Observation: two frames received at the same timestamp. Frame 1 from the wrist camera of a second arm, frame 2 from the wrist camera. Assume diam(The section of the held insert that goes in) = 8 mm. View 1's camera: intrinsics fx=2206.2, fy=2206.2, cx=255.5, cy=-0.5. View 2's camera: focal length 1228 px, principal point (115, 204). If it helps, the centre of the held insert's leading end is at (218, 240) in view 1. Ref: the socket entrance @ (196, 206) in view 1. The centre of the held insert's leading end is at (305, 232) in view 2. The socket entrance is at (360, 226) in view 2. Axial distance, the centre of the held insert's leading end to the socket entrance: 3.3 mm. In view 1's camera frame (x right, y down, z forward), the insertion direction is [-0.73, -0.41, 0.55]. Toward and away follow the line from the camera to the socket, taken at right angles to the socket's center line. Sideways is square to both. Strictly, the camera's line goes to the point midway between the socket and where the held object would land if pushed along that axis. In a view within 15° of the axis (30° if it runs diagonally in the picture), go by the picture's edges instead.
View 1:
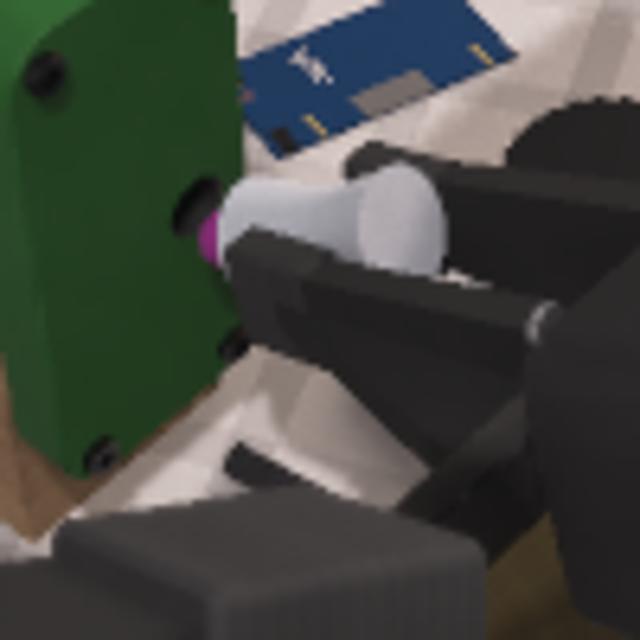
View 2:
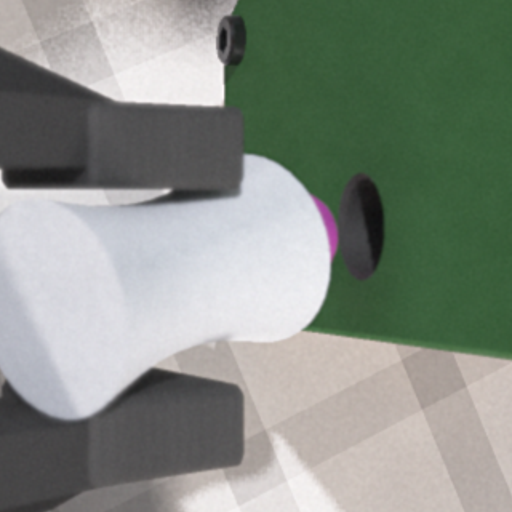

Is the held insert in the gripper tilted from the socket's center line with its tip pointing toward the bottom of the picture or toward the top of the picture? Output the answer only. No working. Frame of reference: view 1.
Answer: Down

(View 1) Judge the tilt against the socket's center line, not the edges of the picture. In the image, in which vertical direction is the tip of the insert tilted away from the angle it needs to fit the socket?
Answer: Down

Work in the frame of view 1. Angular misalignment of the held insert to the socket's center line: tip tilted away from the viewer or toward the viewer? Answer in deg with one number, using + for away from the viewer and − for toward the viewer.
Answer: 20

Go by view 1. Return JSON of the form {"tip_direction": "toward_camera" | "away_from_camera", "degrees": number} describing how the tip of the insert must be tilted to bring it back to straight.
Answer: {"tip_direction": "toward_camera", "degrees": 20}

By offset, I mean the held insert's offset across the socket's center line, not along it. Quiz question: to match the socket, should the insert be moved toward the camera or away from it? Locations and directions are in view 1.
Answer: Toward it

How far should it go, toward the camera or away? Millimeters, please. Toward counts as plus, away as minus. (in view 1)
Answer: +4 mm
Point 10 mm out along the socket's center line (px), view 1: (252, 243)
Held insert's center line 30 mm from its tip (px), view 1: (395, 231)
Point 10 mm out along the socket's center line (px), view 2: (251, 227)
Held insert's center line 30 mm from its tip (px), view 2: (58, 306)
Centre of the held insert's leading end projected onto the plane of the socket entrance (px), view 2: (339, 232)
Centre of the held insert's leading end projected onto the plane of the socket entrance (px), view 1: (200, 228)

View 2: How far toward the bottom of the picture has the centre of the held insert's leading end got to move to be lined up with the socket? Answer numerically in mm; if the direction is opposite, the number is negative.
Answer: 0
